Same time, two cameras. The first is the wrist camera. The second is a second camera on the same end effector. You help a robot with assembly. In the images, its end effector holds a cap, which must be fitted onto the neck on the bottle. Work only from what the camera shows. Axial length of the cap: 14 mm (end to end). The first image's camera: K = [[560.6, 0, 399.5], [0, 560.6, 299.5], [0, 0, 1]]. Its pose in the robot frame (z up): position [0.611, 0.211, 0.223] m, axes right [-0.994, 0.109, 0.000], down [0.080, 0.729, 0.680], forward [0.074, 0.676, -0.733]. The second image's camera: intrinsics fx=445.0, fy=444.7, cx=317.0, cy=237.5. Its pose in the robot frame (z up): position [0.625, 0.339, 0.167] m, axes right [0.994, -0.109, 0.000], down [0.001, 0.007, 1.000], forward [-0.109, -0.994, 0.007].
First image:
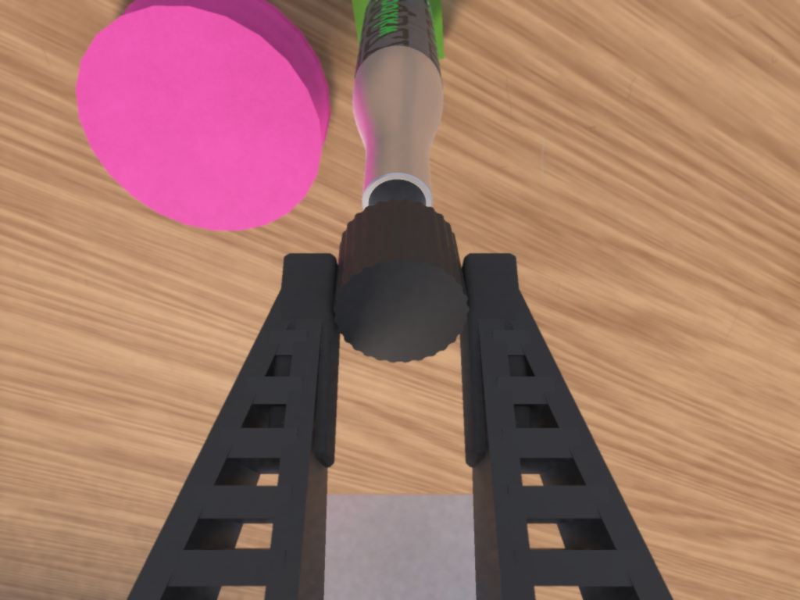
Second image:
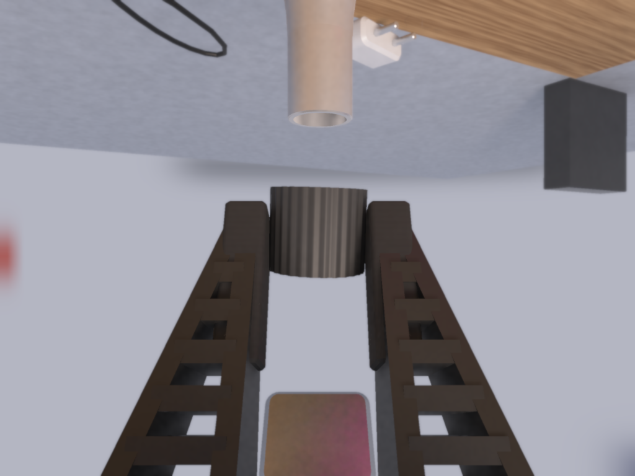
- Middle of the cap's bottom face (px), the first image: [398, 250]
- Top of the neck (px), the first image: [397, 204]
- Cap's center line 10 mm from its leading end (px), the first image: [400, 292]
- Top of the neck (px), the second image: [319, 120]
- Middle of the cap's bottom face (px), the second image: [318, 188]
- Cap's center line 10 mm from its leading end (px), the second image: [317, 245]
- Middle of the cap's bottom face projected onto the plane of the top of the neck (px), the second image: [318, 120]
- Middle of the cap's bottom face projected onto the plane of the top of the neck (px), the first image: [398, 204]
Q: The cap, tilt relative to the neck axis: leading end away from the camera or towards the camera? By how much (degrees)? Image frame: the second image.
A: 4° towards
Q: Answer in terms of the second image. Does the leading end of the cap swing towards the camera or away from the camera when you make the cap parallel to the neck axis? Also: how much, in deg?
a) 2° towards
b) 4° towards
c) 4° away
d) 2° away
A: c
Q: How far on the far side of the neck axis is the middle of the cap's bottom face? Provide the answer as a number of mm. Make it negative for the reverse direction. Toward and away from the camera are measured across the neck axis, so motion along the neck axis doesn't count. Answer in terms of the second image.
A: 0
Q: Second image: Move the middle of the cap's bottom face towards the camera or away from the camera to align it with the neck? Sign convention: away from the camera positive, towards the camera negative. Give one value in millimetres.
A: 0
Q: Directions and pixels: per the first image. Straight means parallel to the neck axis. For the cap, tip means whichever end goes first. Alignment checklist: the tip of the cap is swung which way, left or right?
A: left
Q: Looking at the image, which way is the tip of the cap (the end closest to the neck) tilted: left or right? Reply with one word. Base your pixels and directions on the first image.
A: left
